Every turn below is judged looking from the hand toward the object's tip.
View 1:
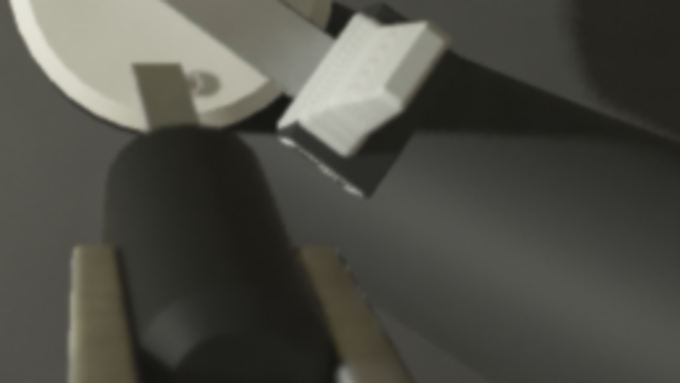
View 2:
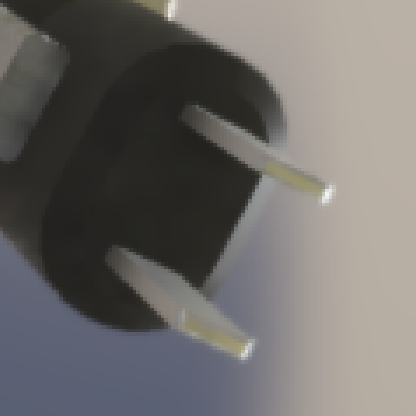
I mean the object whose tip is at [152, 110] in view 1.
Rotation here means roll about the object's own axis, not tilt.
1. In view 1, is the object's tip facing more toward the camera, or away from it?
Away
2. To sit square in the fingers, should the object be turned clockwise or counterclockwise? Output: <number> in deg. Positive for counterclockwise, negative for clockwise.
0.0
